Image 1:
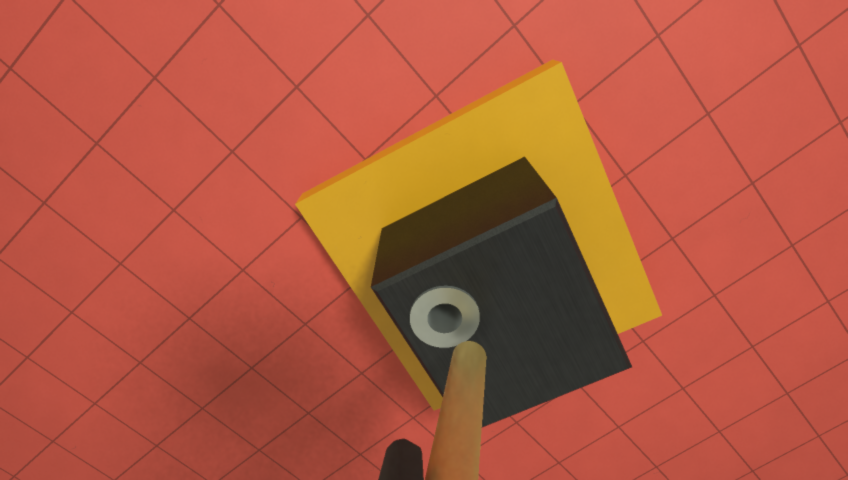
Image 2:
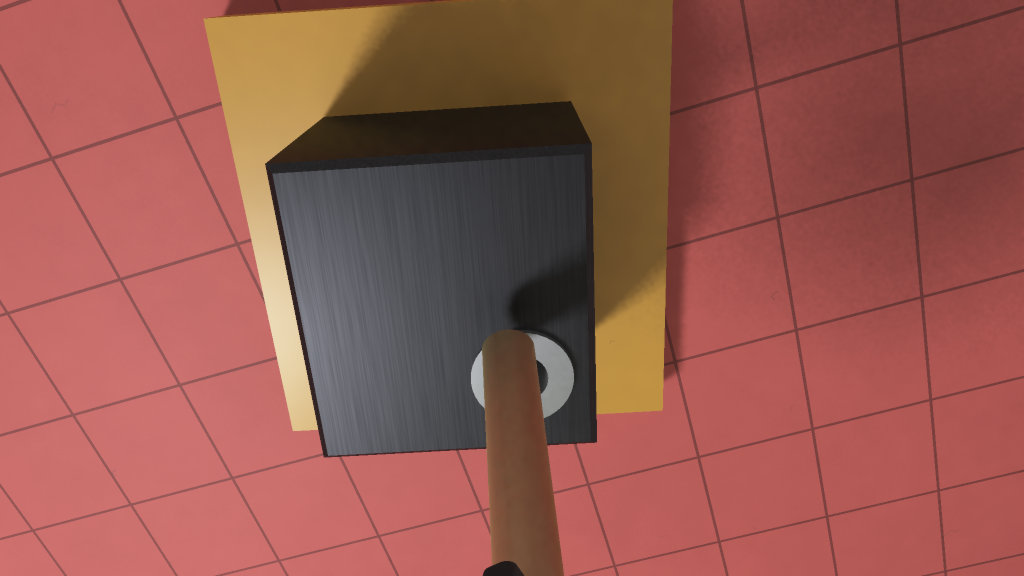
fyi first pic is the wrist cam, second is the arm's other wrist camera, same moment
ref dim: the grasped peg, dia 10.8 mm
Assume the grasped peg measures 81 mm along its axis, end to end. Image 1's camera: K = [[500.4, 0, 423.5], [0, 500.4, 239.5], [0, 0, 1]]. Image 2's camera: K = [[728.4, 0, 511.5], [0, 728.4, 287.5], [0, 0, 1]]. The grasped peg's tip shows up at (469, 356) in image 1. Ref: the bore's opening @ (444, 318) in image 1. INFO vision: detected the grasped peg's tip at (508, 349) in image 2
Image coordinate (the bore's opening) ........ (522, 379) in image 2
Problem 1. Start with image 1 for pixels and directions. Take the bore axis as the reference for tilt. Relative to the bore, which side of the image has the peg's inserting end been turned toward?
Right
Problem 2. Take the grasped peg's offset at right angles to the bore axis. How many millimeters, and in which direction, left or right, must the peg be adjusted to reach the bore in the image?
6.5 mm, left
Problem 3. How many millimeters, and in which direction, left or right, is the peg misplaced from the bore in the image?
6.5 mm, right
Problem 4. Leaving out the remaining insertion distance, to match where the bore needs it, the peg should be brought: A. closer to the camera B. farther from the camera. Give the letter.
A
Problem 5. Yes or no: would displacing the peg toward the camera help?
Yes
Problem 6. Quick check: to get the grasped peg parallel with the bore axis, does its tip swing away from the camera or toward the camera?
Toward
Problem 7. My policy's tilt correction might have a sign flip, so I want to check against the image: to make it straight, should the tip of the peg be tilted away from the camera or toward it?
The tip should be tilted toward the camera.
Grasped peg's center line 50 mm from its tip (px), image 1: (455, 452)
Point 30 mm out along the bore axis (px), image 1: (449, 378)
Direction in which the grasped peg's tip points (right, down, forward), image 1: [0.15, -0.20, 0.97]
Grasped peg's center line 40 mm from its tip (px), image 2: (523, 518)
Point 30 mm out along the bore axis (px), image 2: (525, 463)
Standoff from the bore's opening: 7.9 mm
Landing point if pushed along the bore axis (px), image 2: (508, 331)
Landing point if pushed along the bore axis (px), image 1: (467, 342)
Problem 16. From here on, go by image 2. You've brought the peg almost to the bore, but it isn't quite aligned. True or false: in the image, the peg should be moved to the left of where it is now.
False
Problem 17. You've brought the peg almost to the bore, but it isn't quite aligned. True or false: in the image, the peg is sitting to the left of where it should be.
True
